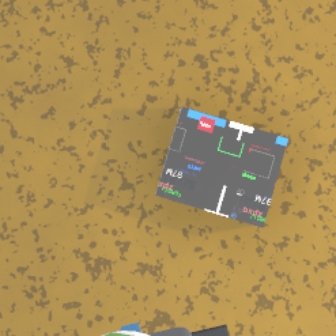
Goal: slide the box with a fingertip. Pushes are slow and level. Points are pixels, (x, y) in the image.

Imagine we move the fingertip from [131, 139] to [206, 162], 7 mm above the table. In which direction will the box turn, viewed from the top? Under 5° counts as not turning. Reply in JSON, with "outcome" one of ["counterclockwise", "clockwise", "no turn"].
{"outcome": "no turn"}
